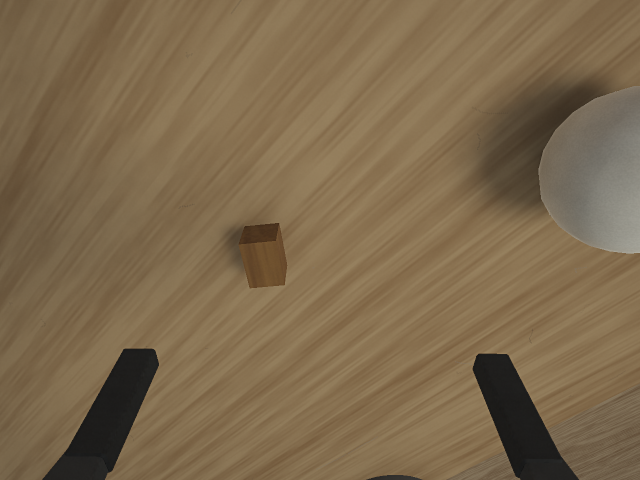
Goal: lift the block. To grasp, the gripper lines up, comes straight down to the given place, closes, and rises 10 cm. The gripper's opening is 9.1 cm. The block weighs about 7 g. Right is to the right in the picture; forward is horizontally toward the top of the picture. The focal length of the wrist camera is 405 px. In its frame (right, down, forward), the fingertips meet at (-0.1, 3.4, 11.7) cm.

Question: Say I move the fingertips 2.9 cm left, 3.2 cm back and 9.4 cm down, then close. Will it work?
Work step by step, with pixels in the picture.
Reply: Open fingertips: (176, 263) and (349, 265)
Their height above the table: 2.5 cm
Way in: clear.
Between the pads: nothing. They close 0.5 cm short of it.
Answer: No.
